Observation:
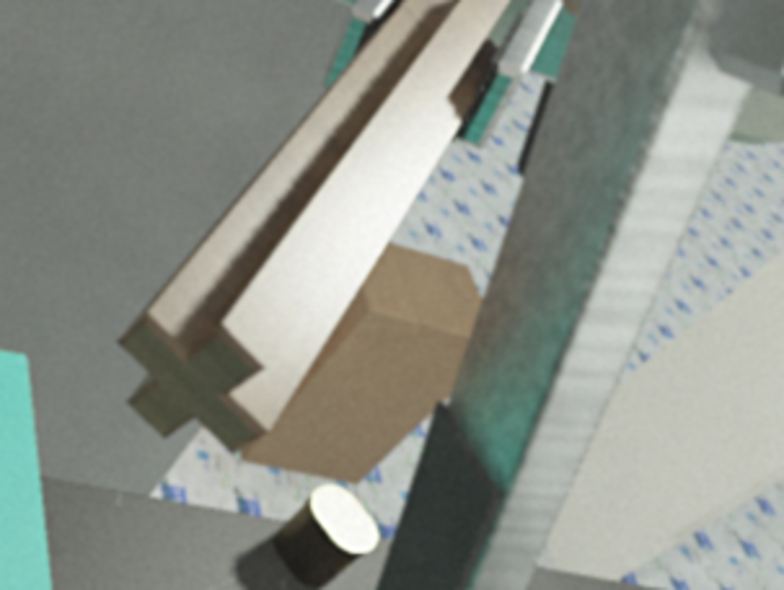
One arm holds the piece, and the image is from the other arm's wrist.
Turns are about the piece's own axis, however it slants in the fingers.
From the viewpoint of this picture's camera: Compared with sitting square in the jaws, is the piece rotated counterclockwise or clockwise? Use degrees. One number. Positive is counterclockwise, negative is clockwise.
-24.9
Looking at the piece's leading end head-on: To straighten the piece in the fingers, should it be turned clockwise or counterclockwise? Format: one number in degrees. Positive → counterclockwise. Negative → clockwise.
24.9
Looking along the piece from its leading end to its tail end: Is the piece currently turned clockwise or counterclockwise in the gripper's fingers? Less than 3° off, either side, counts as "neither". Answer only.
Clockwise
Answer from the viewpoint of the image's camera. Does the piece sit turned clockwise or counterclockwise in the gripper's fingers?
Clockwise
